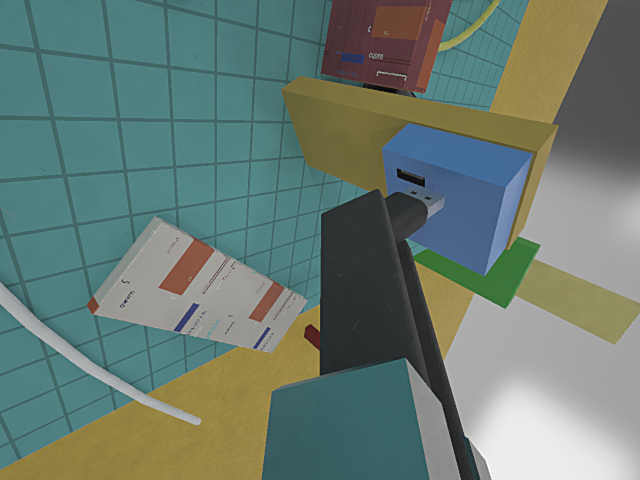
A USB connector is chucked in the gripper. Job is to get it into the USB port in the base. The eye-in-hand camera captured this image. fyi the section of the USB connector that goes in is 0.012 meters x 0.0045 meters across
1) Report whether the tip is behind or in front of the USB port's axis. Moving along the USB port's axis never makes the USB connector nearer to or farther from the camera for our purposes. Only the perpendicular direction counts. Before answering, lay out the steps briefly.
Tip at (428, 195), USB port at (410, 177)
Gap along the axis ≈ 6.5 mm
Pushed straight in, it lands at (439, 183)
Its miss has a component of 14.4 px toward the viewer
Scale that way ≈ 1.82 px/mm
Offset = 14.4 / 1.82 = 7.9 mm
So: in front
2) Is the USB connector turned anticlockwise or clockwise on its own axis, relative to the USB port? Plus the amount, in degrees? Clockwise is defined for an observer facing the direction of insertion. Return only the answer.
1° anticlockwise
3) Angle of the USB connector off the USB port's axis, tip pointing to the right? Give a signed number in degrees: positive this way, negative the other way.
10
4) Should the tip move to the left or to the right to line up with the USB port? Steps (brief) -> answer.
Tip at (428, 195), USB port at (410, 177)
Gap along the axis ≈ 6.5 mm
Pushed straight in, it lands at (439, 183)
Its miss has a component of 25.3 px to the right
Scale that way ≈ 2.78 px/mm
Offset = 25.3 / 2.78 = 9.1 mm
So: left
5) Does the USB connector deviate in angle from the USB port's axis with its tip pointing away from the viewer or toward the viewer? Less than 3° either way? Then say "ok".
away
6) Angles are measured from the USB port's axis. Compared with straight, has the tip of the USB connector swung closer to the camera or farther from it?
farther
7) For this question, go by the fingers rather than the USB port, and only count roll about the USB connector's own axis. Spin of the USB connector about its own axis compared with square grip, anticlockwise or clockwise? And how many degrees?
17° clockwise
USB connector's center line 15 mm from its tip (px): (403, 212)
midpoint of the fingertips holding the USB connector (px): (367, 230)
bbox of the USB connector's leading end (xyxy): [413, 183, 446, 207]
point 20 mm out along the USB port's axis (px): (377, 211)
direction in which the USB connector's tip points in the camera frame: [0.72, -0.44, 0.54]
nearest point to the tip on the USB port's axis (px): (400, 188)
